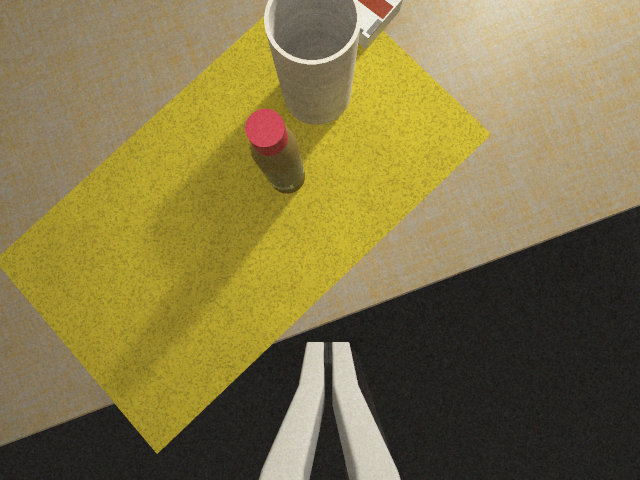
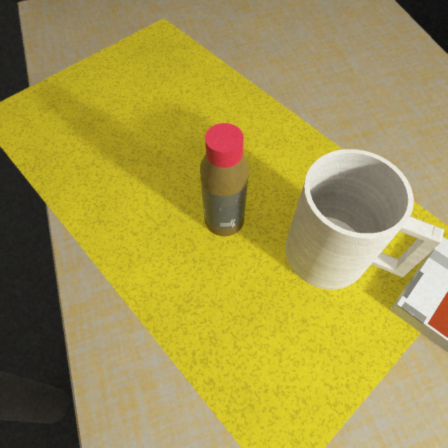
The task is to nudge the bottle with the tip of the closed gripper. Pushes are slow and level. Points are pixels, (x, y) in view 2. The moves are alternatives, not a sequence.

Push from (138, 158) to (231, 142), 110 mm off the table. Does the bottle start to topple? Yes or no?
Yes

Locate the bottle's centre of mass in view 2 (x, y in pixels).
(224, 188)

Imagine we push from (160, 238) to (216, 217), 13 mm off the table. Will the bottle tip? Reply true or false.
false
